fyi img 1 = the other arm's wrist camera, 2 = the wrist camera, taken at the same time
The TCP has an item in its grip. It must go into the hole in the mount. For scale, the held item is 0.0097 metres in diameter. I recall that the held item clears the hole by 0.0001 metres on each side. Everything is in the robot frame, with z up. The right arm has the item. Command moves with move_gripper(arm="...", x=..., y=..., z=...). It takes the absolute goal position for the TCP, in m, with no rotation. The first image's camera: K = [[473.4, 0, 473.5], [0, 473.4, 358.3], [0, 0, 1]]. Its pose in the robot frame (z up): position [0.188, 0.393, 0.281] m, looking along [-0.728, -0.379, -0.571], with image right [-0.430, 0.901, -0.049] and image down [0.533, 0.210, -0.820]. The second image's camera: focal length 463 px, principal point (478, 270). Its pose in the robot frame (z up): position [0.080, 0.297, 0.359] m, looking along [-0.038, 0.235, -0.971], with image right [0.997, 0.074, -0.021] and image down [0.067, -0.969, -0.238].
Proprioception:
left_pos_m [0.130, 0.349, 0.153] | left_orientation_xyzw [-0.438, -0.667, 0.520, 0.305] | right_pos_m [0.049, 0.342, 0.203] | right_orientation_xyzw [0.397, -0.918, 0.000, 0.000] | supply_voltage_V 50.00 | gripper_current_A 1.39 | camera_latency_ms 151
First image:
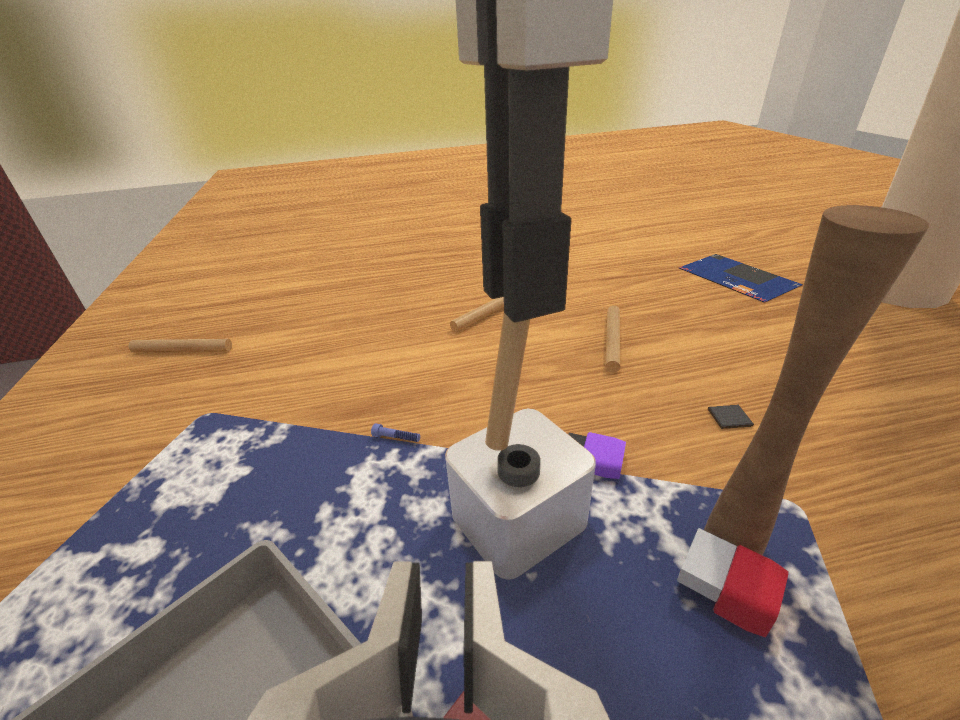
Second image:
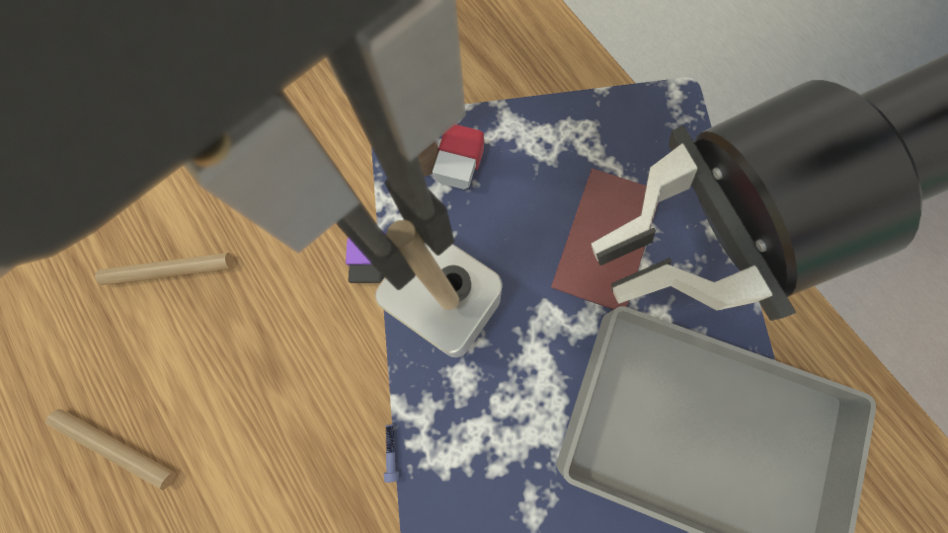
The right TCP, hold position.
move_gripper(arm="right", x=0.049, y=0.342, z=0.203)
